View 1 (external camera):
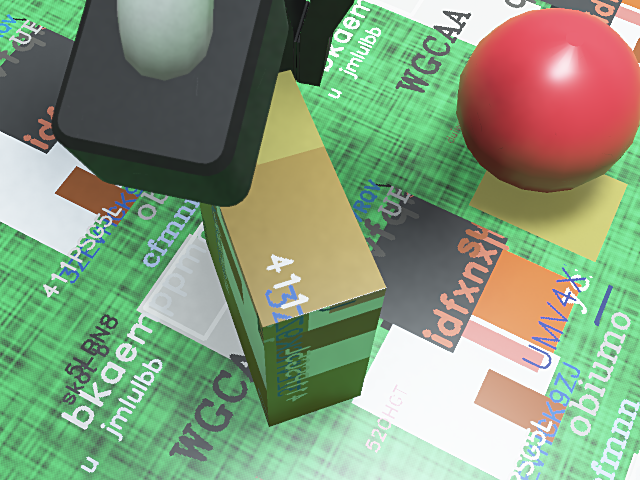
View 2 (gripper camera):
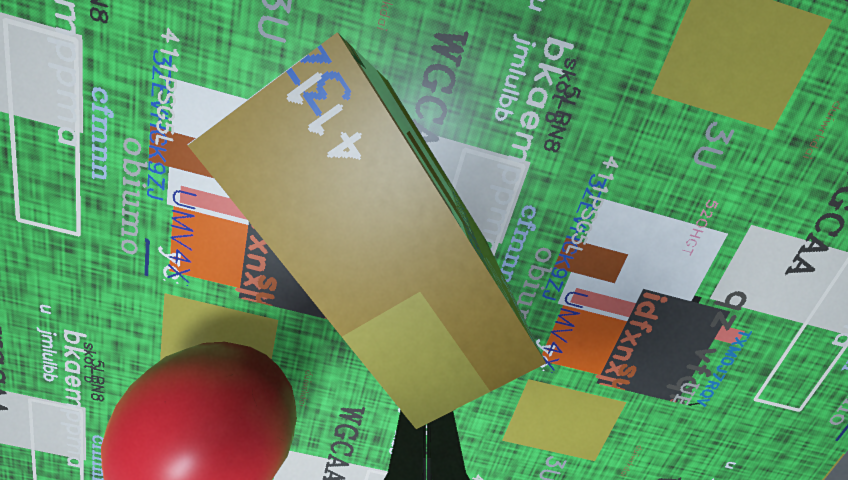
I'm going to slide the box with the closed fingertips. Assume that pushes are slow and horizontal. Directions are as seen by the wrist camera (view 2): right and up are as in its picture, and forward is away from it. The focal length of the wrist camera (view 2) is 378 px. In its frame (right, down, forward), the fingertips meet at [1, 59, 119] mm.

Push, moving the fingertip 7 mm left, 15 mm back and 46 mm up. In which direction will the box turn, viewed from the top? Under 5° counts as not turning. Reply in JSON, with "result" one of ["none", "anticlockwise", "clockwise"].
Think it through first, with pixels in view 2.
The push goes from [426, 427] to [402, 286].
In view 2, it goes mostly up.
The center of mass is at [398, 211]. Projected to the push's height, it's at [394, 224].
The push's line passes through the center of mass.
Pushing up, through the center of mass, slides it with almost no turn.
Answer: {"result": "none"}

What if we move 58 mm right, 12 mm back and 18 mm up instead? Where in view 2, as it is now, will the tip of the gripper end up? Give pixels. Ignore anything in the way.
[630, 383]

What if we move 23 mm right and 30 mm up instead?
[499, 333]

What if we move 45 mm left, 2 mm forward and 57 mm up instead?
[285, 247]
